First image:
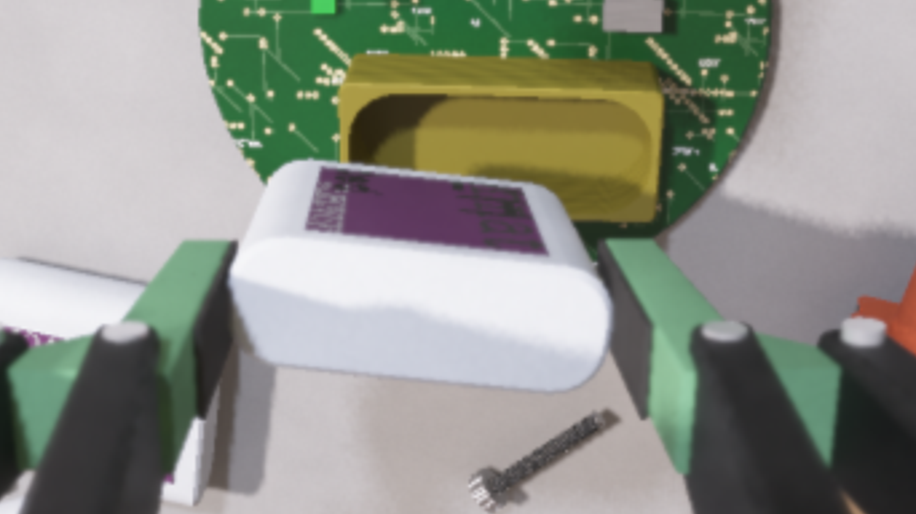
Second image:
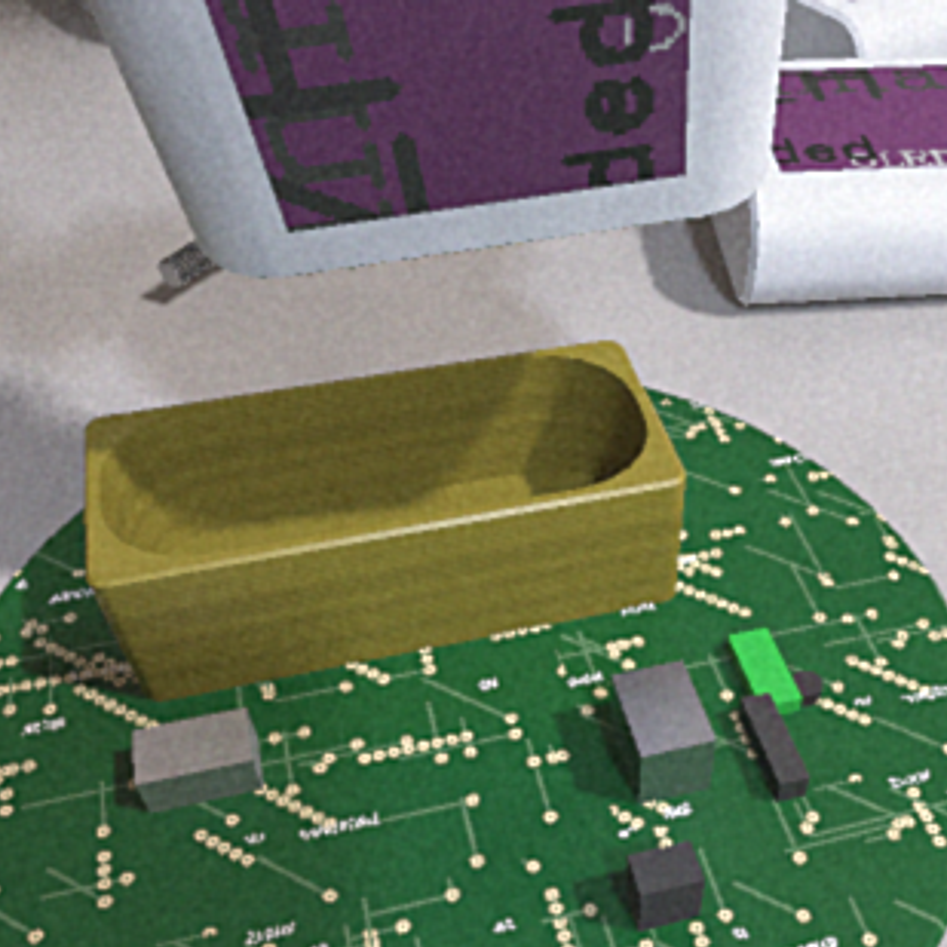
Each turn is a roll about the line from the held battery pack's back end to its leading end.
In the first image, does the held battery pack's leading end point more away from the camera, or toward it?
away
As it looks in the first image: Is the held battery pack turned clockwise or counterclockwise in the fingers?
clockwise
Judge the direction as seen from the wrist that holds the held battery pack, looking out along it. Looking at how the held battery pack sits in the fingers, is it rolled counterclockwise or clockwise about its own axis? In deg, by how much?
6° clockwise
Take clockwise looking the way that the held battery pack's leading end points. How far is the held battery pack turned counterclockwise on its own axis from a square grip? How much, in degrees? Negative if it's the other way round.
-6
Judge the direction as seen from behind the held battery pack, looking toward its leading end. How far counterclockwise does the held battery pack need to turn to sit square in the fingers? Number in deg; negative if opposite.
6
